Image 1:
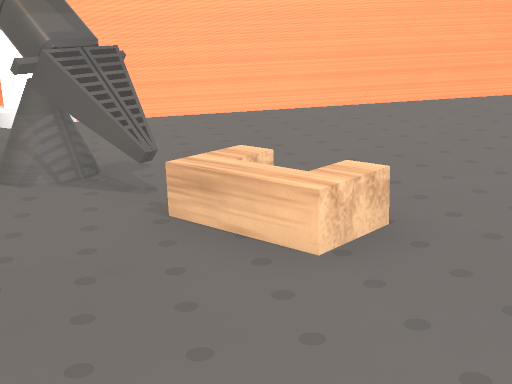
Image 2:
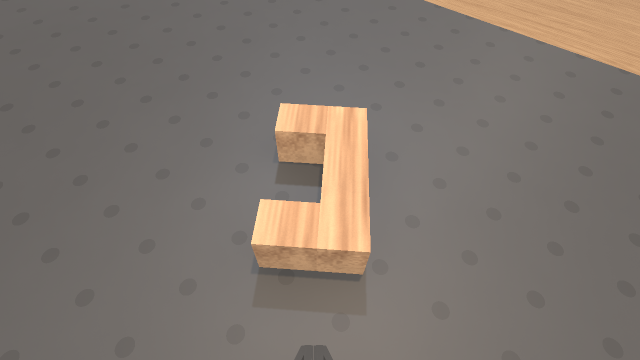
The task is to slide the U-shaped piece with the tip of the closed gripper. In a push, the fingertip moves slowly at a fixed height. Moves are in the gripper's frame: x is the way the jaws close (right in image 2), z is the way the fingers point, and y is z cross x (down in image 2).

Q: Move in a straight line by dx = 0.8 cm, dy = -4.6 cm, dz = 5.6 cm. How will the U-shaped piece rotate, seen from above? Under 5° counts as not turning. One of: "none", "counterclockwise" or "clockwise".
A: none
